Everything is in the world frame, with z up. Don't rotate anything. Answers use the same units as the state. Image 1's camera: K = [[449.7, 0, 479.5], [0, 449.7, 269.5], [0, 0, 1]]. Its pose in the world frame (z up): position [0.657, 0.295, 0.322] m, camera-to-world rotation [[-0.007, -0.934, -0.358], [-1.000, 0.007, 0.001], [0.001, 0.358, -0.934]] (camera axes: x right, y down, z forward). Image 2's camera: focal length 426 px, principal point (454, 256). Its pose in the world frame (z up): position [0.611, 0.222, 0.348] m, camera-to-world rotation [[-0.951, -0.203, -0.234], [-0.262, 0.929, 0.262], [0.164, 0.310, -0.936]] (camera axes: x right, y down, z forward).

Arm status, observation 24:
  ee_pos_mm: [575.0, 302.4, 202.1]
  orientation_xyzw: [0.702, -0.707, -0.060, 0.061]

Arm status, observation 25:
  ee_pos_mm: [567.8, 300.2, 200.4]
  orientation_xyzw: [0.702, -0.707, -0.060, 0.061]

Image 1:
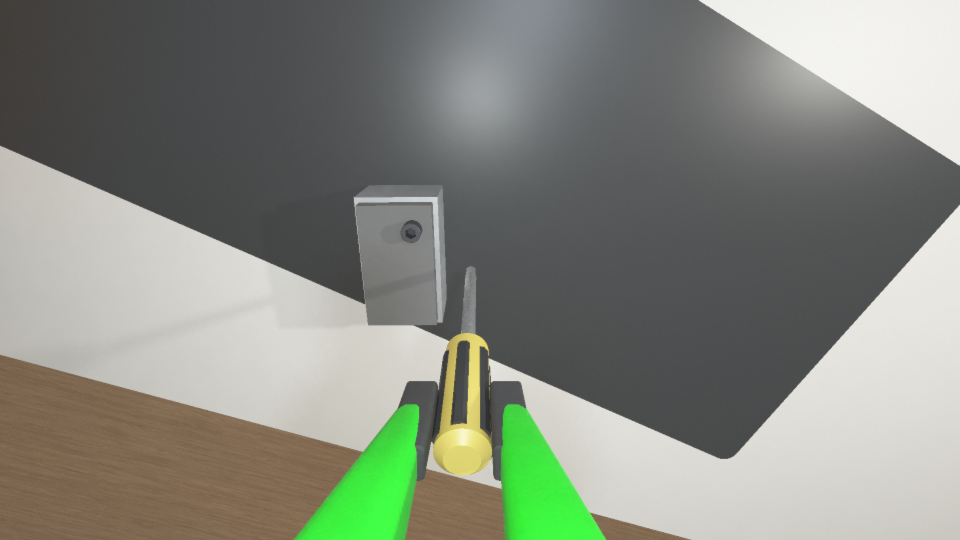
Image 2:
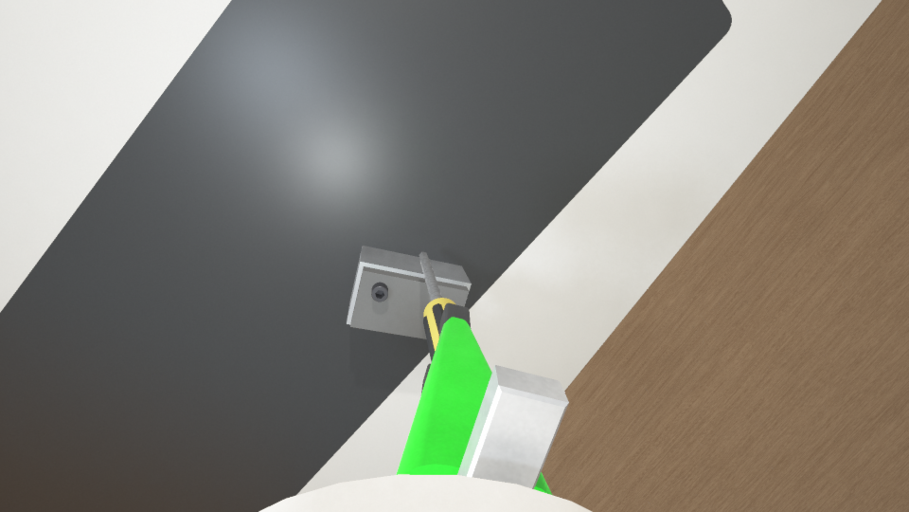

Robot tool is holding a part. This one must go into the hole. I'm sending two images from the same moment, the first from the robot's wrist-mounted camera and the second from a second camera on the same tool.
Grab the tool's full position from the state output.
[567.8, 300.2, 200.4]
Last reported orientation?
[0.702, -0.707, -0.060, 0.061]
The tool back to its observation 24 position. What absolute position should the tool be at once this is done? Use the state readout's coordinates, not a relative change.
[575.0, 302.4, 202.1]
